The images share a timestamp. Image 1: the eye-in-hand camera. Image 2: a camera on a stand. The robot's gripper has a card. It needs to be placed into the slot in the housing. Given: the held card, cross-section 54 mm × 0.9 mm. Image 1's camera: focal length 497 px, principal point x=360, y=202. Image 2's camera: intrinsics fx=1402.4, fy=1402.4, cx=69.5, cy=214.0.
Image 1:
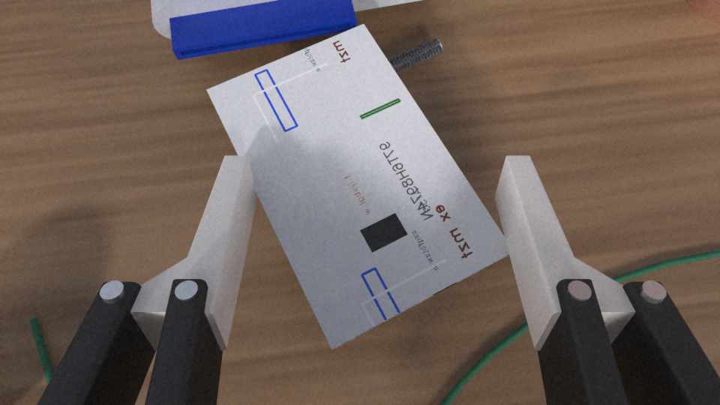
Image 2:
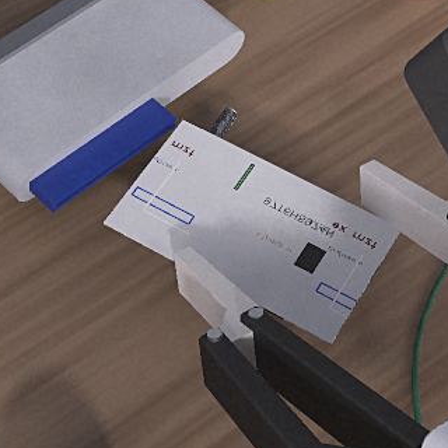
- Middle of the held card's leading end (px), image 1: x=287, y=56
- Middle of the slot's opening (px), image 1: x=266, y=38
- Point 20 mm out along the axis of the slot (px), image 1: x=276, y=90
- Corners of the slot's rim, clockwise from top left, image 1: x=182, y=51, x=348, y=23, x=348, y=26, x=183, y=55
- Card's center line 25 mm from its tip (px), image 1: x=322, y=117
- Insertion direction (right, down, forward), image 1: [-0.21, -0.91, 0.35]
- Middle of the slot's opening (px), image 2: x=115, y=164
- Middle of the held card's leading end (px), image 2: x=144, y=170
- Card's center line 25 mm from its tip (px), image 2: x=206, y=202
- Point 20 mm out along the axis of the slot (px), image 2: x=155, y=199
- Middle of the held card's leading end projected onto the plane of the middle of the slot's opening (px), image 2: x=127, y=155
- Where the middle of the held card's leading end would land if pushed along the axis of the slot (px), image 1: x=283, y=34
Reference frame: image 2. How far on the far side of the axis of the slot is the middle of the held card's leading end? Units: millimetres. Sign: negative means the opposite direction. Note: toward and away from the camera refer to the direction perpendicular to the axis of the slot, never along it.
2
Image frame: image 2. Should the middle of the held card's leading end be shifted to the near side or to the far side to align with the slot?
Near side
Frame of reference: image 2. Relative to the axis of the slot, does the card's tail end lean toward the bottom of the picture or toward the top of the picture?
Up
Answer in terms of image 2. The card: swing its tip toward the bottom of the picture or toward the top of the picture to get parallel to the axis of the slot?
Up
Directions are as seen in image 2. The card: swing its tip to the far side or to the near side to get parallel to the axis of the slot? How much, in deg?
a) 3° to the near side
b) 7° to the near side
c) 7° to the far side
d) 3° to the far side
c
